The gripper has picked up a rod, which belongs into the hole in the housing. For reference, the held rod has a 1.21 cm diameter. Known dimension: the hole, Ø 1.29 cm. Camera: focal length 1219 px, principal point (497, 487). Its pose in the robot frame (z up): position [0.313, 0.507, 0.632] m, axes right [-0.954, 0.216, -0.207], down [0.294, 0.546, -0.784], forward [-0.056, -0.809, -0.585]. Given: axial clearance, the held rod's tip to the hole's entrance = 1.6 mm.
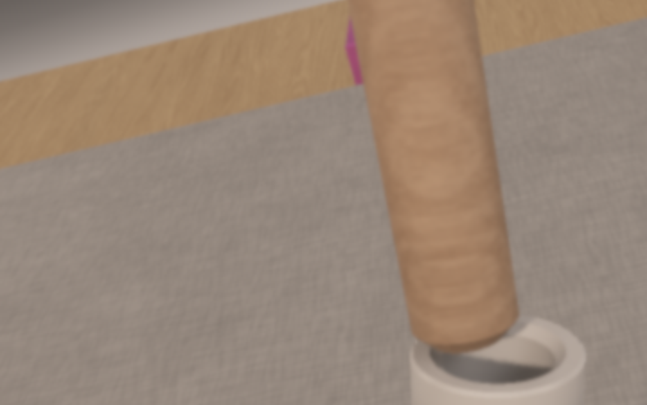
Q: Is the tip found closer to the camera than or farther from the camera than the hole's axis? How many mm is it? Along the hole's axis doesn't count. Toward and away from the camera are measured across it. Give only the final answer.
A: Farther, 0.1 mm
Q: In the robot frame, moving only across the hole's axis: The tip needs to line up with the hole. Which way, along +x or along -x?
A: -x
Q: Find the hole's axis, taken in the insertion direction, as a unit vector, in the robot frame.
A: [0.21, 0.00, -0.98]
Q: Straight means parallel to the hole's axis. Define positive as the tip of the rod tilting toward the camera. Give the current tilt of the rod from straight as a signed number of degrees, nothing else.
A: 4
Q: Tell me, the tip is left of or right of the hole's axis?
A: Left
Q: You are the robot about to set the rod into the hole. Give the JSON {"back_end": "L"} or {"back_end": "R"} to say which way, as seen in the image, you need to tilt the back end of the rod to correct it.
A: {"back_end": "R"}
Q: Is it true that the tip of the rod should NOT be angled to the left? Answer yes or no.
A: no
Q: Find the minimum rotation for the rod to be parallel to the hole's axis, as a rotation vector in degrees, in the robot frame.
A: [-5, -7, -1]
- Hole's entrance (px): (497, 350)
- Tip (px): (467, 337)
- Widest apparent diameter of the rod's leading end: 72 px
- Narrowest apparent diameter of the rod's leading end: 28 px
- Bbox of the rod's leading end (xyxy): [432, 322, 503, 353]
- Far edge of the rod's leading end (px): (468, 323)
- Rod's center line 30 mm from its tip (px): (420, 58)
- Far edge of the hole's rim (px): (497, 324)
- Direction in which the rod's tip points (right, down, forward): [0.14, 0.85, 0.50]
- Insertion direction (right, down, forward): [0.00, 0.83, 0.56]
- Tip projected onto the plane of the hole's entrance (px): (468, 350)
